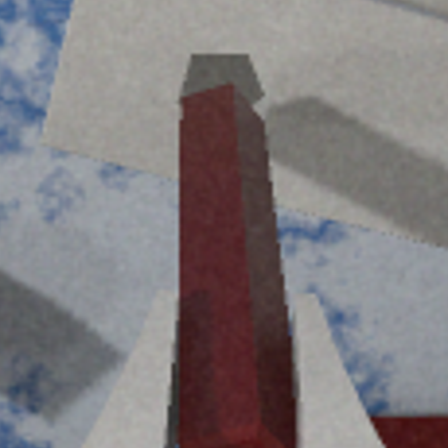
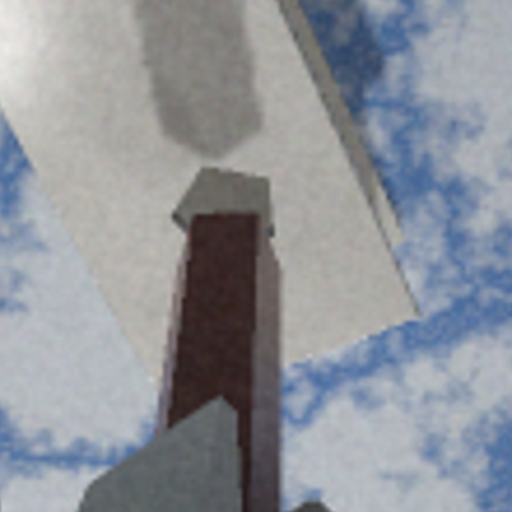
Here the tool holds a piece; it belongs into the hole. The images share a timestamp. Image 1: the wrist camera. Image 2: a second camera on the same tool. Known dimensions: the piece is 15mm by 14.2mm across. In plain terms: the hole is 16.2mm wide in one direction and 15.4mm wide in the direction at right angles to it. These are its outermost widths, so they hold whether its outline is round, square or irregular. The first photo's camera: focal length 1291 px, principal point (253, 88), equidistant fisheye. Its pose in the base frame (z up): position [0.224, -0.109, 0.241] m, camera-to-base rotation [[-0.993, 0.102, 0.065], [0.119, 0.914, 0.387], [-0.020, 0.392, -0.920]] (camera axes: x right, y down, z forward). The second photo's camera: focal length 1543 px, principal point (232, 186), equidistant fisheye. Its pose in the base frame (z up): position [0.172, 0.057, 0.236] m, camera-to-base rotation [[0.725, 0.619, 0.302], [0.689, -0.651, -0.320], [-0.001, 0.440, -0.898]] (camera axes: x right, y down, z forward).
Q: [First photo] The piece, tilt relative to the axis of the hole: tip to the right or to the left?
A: Left
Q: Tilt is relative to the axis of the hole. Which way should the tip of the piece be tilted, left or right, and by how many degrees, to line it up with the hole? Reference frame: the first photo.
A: Right, 4 degrees
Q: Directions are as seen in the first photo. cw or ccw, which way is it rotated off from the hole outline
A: ccw
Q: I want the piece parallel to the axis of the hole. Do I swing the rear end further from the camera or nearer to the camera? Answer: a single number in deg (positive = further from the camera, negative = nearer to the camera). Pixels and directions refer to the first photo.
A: -1
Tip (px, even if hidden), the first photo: (217, 119)
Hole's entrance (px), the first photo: (221, 89)
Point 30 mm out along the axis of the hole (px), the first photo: (213, 163)
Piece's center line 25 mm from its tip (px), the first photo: (221, 189)
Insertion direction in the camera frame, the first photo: [0.02, -0.39, 0.92]
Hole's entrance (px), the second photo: (226, 212)
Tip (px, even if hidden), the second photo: (227, 250)
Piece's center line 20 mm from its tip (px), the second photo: (223, 313)
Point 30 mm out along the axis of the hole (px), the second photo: (225, 314)
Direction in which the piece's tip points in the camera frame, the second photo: [0.03, -0.38, 0.92]
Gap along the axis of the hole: 12 mm
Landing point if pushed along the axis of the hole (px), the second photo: (228, 211)
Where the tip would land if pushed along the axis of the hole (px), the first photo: (220, 91)
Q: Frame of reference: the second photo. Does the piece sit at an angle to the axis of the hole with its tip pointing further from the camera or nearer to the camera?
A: Further
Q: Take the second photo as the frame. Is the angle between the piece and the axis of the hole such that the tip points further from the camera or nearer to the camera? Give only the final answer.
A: Further
